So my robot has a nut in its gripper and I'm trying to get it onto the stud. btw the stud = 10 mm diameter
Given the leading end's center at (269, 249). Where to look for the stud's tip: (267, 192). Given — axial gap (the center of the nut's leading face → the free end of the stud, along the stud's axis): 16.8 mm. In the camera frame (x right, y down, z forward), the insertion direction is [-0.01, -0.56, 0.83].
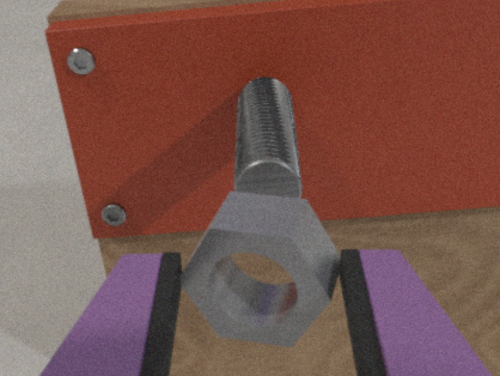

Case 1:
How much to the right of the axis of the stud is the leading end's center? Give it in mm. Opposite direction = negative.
0

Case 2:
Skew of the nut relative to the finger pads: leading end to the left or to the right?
right

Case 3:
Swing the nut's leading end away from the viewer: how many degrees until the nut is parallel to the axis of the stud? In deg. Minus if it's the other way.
5

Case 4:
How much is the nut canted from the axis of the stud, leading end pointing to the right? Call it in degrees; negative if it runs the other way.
15

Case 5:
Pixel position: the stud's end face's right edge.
(301, 190)

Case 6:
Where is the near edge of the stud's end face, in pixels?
(266, 160)

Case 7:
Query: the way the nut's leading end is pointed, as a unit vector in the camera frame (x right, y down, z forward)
[0.24, -0.62, 0.74]

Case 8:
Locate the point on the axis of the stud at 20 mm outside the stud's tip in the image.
(270, 262)

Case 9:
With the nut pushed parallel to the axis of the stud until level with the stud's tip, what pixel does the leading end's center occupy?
(267, 192)

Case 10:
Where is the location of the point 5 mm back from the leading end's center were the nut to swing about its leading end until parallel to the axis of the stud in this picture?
(270, 270)
